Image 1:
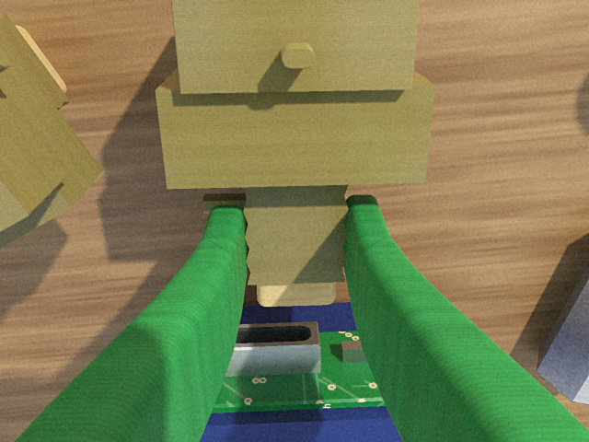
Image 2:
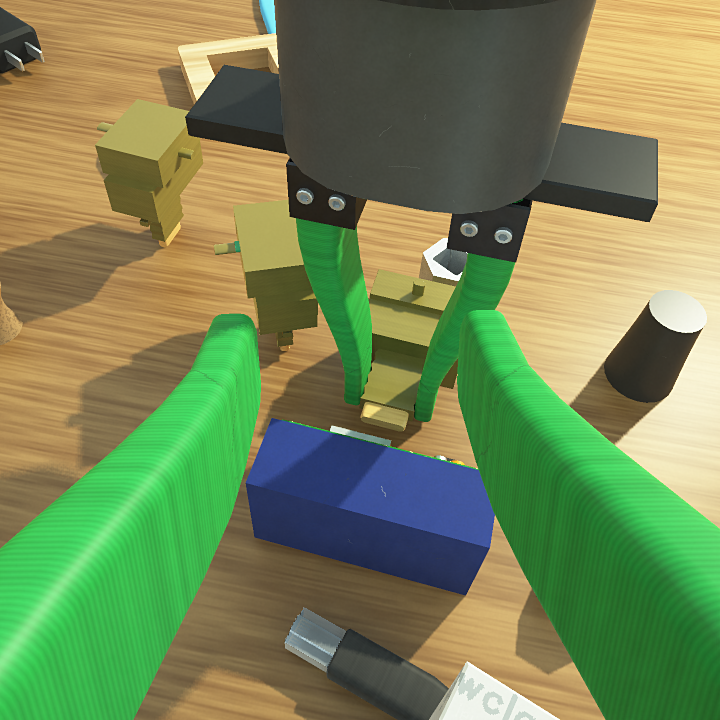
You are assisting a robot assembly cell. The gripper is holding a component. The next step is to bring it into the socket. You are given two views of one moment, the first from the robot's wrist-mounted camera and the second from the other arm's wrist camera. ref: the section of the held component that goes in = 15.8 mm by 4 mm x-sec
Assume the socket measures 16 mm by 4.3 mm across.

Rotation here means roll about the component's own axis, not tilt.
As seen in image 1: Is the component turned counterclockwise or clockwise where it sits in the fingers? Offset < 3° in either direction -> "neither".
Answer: neither
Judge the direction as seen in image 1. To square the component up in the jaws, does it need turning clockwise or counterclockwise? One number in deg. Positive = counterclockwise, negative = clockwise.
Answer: -1
